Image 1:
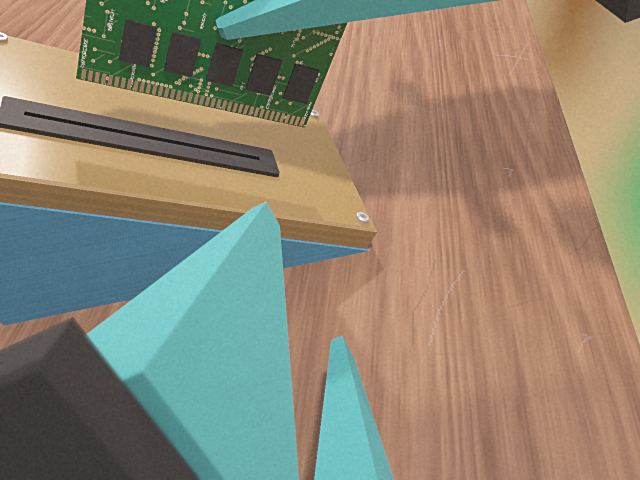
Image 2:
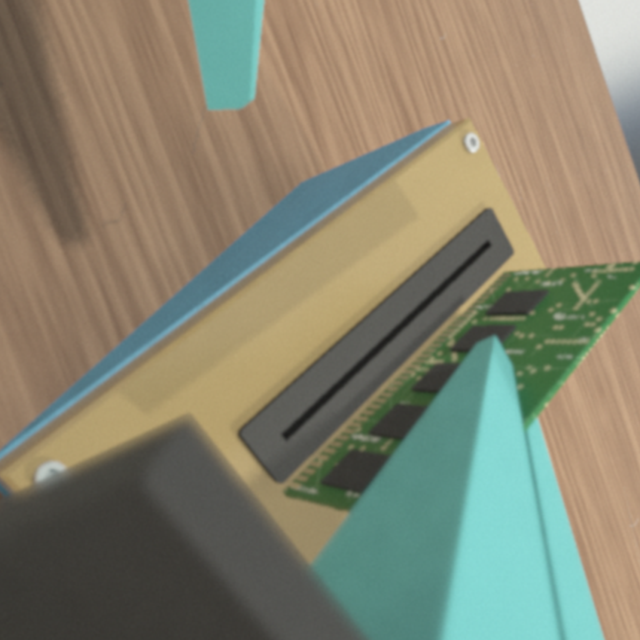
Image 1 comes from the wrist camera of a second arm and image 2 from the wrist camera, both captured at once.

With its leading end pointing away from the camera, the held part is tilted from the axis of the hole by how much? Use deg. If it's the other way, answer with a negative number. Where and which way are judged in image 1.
-1
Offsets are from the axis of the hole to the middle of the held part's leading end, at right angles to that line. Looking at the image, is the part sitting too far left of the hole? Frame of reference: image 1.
No
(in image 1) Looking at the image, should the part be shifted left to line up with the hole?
Yes
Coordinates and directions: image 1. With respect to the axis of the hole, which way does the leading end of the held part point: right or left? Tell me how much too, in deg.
Right, 2°
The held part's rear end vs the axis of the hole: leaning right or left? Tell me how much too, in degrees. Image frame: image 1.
Left, 2°
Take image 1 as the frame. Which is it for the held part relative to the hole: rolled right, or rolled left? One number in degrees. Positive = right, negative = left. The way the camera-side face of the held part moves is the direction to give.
-1
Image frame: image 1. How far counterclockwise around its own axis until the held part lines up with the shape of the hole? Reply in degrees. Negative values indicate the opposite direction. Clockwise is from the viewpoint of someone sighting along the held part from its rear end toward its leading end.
1
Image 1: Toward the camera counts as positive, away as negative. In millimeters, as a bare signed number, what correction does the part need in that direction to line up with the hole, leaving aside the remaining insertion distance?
5.1
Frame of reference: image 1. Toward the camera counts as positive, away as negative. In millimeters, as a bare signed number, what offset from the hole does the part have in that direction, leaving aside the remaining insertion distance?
-5.1
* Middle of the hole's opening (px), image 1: (152, 137)
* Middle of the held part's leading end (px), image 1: (200, 104)
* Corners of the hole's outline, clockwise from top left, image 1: (28, 112), (256, 156), (257, 159), (27, 115)
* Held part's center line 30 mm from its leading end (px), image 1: (222, 22)
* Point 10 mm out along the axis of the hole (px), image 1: (159, 113)
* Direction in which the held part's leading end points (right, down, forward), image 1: [-0.36, 0.74, 0.57]
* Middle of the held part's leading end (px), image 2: (409, 368)
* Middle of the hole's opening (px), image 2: (399, 328)
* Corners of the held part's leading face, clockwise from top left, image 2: (287, 484), (499, 275), (502, 280), (292, 490)
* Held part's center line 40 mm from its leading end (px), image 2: (541, 374)
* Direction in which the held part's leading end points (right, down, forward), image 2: [-0.74, 0.02, 0.67]
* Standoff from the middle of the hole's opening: 0.0157 m
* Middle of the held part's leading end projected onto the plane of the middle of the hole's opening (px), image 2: (370, 367)
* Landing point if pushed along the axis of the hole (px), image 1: (188, 141)
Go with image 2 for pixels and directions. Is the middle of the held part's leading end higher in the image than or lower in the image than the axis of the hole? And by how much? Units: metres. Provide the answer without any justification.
Lower, 0.0098 m
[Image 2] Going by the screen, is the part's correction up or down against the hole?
The correction is up on the screen.
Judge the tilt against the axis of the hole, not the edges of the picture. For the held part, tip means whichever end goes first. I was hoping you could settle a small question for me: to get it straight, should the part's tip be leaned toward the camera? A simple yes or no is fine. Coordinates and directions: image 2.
No
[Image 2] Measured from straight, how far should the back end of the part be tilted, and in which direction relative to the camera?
2°, toward the camera
